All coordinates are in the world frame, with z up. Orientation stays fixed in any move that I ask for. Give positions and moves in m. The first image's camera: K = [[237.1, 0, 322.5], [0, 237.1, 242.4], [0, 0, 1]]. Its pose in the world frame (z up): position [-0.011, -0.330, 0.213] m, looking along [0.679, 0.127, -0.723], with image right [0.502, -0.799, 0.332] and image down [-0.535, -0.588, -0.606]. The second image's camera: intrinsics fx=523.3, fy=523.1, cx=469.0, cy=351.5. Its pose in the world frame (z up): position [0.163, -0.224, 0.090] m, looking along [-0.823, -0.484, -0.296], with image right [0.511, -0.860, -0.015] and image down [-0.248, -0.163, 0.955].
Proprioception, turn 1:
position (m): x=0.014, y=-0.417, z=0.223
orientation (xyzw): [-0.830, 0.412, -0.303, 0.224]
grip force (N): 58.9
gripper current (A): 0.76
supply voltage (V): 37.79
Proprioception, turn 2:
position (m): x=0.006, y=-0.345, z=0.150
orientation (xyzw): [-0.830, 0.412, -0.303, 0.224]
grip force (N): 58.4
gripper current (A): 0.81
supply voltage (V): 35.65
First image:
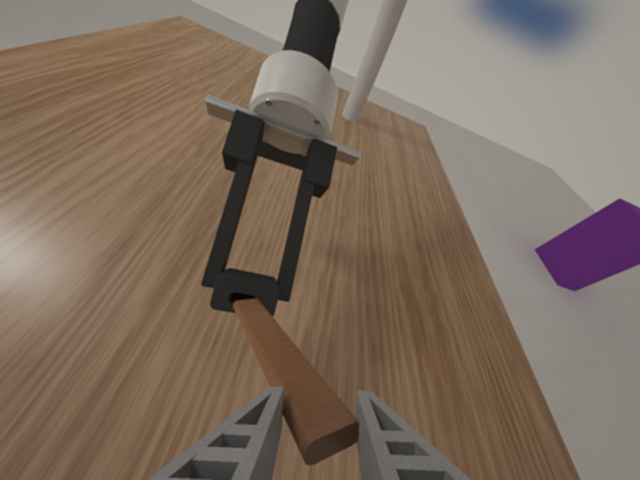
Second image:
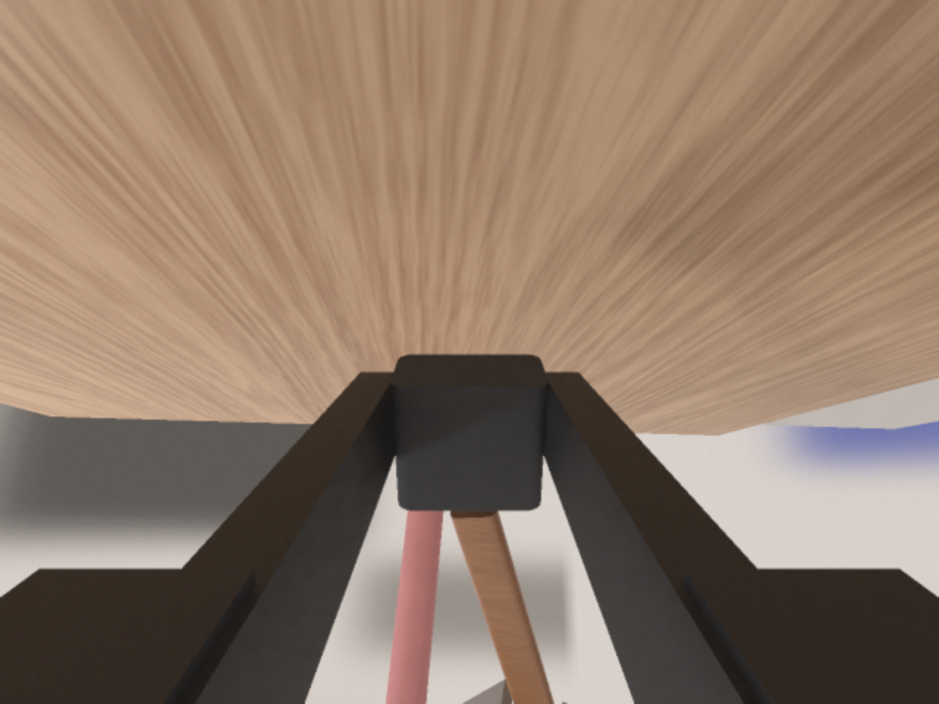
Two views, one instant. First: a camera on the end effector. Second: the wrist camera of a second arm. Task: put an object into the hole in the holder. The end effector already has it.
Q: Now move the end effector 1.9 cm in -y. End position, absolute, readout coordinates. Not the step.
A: x=0.006, y=-0.364, z=0.150
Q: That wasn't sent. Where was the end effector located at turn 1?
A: x=0.014, y=-0.417, z=0.223
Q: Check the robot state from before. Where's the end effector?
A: x=0.006, y=-0.345, z=0.150
